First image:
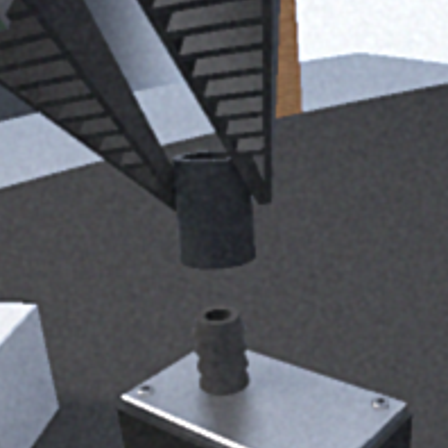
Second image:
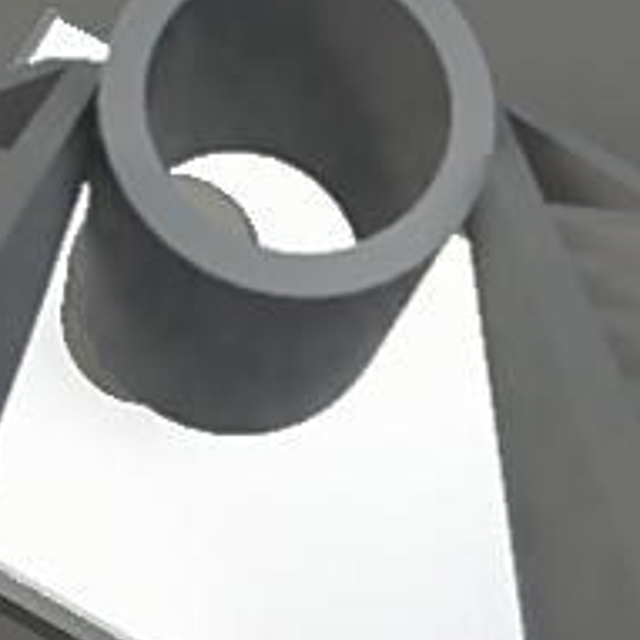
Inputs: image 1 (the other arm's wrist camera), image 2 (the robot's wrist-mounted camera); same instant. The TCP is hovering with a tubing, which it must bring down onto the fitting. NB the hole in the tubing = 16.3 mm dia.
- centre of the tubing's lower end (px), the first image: [217, 258]
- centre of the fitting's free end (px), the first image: [217, 314]
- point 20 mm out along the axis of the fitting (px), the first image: [211, 251]
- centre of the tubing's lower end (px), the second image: [237, 272]
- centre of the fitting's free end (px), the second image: [172, 257]
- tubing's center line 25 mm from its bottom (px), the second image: [290, 123]
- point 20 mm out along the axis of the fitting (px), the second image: [197, 196]
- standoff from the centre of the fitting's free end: 19.7 mm
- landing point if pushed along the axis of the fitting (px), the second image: [207, 323]
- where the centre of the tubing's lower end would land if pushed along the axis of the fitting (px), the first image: [223, 322]

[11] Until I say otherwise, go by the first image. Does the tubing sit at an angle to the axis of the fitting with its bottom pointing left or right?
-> left

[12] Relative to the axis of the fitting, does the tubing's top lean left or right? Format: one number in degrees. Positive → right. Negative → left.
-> 2

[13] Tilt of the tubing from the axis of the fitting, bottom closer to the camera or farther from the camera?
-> closer

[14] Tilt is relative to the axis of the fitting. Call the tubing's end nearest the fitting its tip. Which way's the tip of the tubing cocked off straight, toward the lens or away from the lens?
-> Toward

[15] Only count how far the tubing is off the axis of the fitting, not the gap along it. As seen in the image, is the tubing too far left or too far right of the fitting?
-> Too far right

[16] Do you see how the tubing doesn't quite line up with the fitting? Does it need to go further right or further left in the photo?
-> It needs to go further left.

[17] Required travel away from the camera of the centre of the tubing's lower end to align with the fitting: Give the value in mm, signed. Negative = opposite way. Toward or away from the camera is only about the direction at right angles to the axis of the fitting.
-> 5.4

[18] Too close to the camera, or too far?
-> Too close.

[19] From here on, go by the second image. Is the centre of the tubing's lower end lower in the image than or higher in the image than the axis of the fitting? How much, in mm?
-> lower, 4.8 mm

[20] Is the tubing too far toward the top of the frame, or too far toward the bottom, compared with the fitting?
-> Too far toward the bottom
